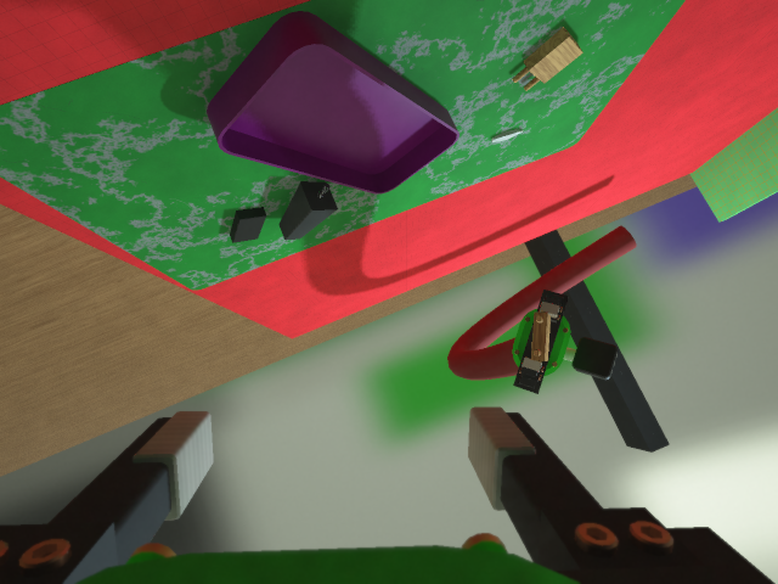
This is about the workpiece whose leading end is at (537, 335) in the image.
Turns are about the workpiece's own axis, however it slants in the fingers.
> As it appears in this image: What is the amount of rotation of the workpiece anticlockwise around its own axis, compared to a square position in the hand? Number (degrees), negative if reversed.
13

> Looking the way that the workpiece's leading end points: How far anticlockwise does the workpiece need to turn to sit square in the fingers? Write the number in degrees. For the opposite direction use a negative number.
13

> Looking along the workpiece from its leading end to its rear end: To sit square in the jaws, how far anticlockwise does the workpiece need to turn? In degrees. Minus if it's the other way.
-13

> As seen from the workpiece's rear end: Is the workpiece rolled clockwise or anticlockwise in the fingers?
clockwise

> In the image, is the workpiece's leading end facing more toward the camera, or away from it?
toward
